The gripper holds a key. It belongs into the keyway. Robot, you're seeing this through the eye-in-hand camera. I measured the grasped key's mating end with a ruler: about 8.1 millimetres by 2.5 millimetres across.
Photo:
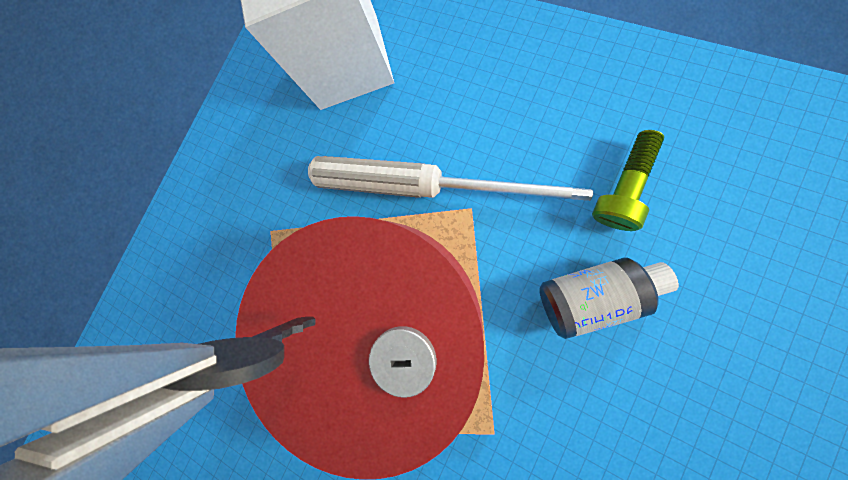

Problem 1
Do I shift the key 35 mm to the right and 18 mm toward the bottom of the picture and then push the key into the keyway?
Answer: Not yet. Turn the key 6° anticlockwise, as seen from its back end. Then make that move, and slide it straight in.
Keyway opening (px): (401, 363)
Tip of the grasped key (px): (310, 319)
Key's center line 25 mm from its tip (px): (270, 338)
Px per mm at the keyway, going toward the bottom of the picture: 2.5
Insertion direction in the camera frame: [0.18, 0.01, 0.98]
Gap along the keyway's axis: 7 mm
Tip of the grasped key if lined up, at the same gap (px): (396, 371)
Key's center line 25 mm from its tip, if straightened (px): (270, 339)
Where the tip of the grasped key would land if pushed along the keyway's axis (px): (319, 315)
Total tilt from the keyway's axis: 1°
